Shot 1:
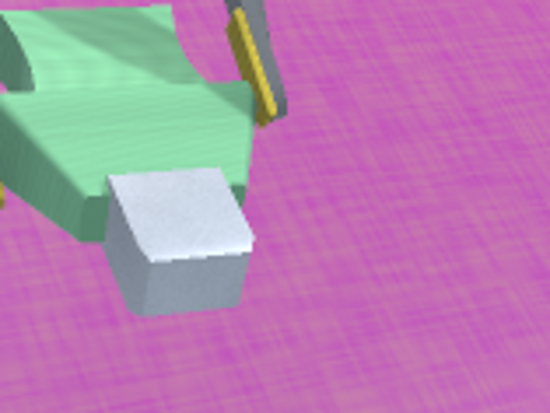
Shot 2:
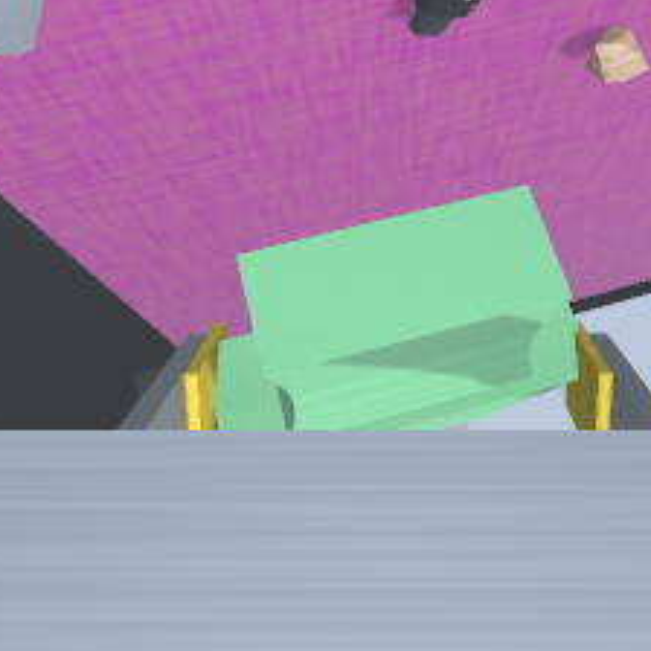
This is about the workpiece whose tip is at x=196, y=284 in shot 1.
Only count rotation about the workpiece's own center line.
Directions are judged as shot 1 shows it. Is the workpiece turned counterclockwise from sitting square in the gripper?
No
